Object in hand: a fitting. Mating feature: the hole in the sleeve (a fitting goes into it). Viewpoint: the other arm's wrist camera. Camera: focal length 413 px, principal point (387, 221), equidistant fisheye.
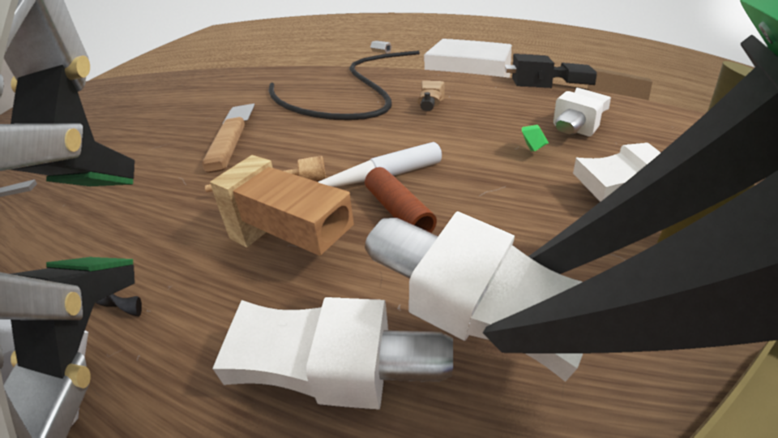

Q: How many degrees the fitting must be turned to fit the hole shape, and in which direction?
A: 8° clockwise
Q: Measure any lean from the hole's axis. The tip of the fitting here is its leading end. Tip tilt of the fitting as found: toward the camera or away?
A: As found, the tip is tilted 4° toward the camera.
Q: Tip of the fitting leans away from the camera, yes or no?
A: No
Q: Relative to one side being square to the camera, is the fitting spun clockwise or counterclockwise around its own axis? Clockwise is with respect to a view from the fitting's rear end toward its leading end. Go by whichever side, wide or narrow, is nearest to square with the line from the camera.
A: Clockwise
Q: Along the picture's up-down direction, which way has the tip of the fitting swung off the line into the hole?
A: Upward
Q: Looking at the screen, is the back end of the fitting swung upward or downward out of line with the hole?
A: downward
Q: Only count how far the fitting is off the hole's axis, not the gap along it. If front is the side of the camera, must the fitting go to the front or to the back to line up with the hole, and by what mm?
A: To the back, 17 mm.
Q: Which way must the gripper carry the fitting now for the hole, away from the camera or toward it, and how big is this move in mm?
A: Away from the camera, 17 mm.
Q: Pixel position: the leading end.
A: (376, 234)
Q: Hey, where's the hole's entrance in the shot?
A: (335, 223)
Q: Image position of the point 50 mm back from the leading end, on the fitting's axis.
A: (518, 301)
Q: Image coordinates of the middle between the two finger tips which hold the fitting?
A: (511, 304)
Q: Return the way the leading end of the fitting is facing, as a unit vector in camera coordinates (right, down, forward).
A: [-0.84, -0.38, 0.39]
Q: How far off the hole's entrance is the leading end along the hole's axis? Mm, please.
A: 28 mm
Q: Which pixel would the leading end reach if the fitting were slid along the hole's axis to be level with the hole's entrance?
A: (312, 211)
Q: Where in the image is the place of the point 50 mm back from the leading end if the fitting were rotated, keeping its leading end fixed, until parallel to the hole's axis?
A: (523, 287)
